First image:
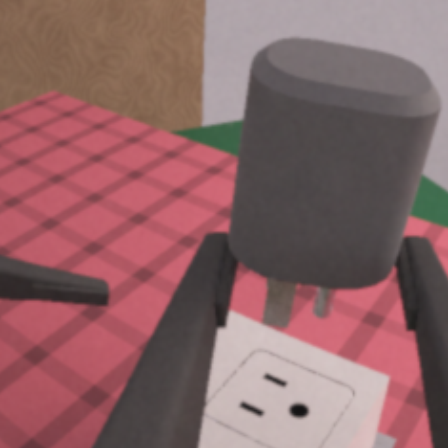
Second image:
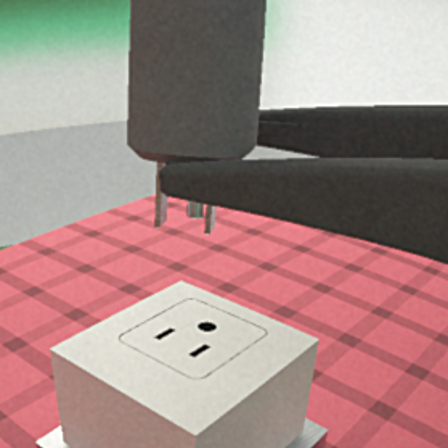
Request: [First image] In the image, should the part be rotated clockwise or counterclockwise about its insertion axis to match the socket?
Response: clockwise
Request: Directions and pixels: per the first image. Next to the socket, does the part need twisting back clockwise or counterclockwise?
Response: clockwise
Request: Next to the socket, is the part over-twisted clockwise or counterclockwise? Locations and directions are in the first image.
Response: counterclockwise
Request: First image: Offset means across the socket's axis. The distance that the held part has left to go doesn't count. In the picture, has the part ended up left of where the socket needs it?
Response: No
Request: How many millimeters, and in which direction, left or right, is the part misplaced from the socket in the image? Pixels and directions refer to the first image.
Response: 2.6 mm, right
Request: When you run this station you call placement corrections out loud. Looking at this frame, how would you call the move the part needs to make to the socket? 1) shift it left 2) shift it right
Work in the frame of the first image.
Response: 1
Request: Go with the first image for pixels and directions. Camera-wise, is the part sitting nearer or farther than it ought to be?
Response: farther
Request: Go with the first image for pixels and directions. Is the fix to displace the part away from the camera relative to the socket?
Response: No
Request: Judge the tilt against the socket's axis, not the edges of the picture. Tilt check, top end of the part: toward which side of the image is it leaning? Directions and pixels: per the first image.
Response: Right
